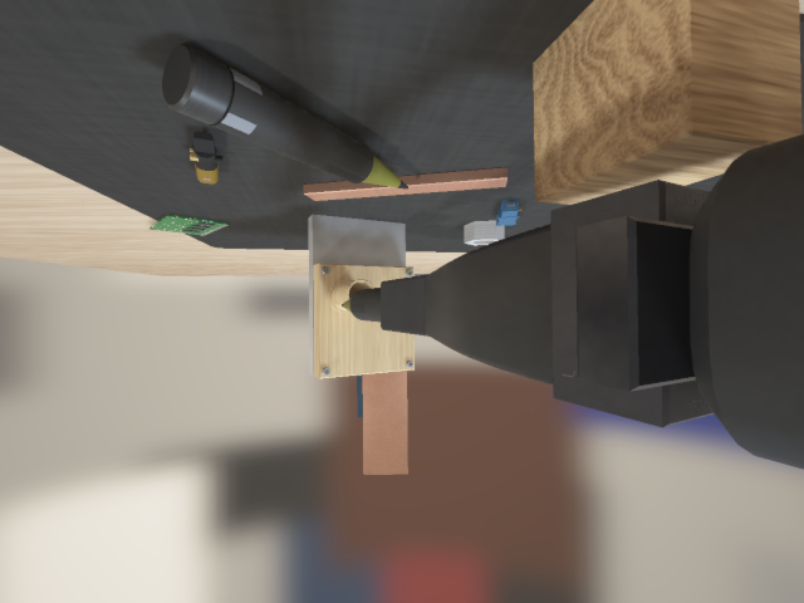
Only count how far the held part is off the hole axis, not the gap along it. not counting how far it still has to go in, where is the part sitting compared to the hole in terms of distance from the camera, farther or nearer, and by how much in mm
nearer, 14.7 mm
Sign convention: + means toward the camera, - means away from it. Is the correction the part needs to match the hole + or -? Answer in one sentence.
The correction is -.
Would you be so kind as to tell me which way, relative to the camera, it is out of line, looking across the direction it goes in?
Toward the camera
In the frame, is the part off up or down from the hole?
down
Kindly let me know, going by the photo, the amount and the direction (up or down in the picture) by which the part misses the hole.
Down, 6.6 mm
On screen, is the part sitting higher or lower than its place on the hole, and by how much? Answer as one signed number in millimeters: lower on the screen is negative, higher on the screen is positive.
-6.6 mm
